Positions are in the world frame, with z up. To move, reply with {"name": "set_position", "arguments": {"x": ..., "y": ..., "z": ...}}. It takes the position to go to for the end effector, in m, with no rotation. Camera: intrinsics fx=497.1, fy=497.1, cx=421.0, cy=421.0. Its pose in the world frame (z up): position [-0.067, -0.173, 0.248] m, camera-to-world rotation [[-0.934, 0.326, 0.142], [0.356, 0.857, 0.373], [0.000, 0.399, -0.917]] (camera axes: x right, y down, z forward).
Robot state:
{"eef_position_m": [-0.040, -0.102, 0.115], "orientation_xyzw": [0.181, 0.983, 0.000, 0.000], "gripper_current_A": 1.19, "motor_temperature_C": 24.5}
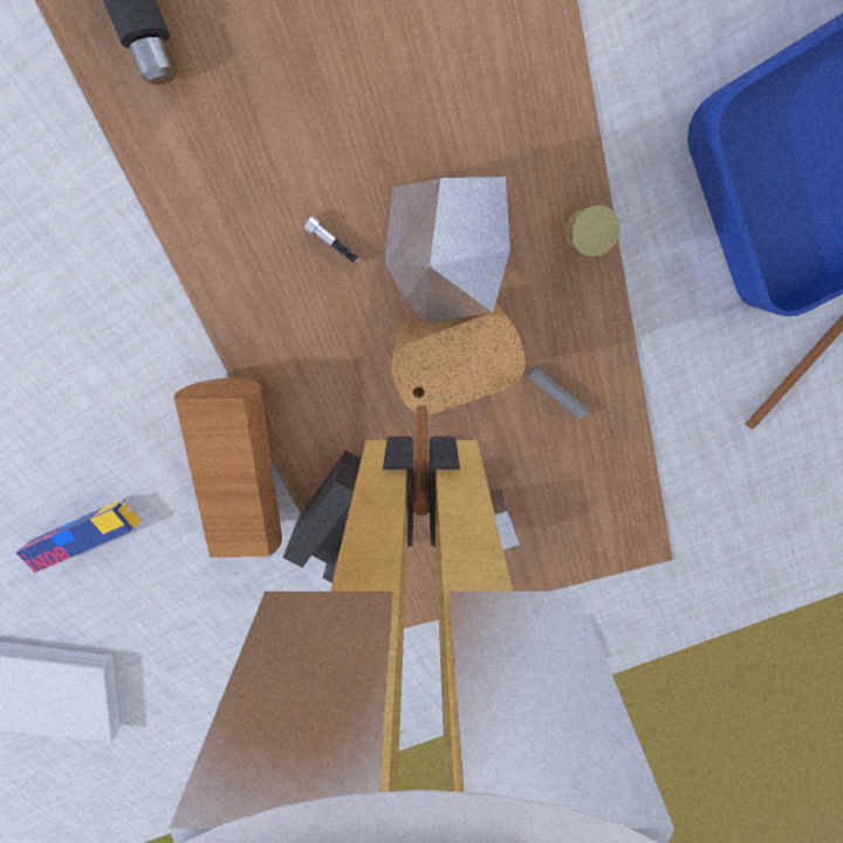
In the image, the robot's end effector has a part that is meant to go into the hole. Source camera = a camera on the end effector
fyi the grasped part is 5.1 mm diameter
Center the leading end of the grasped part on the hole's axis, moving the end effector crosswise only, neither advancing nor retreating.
{"name": "set_position", "arguments": {"x": -0.039, "y": -0.104, "z": 0.115}}
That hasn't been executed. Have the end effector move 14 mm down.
{"name": "set_position", "arguments": {"x": -0.040, "y": -0.102, "z": 0.101}}
